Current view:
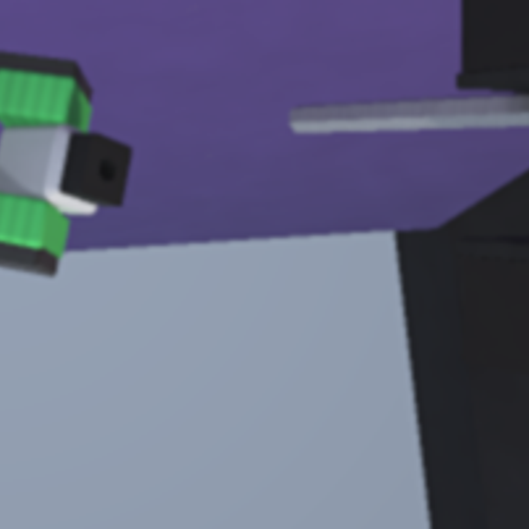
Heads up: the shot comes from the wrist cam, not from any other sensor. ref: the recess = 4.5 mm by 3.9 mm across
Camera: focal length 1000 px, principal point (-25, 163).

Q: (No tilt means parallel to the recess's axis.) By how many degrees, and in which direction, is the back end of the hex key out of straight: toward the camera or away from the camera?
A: 5°, toward the camera
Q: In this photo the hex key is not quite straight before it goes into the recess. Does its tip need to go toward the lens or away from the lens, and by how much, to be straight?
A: Toward the lens, 5°
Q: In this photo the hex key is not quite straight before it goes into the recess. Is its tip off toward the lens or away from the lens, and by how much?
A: Away from the lens, 5°
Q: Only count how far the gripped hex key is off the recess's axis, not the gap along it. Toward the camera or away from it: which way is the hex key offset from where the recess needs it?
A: Toward
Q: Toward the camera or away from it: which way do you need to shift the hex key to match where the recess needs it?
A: Away
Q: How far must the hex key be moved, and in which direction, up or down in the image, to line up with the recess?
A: 7.3 mm down
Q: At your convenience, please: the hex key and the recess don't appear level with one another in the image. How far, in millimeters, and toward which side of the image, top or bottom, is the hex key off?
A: Toward the top, 7.3 mm
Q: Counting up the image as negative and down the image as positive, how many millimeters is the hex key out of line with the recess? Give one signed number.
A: -7.3 mm
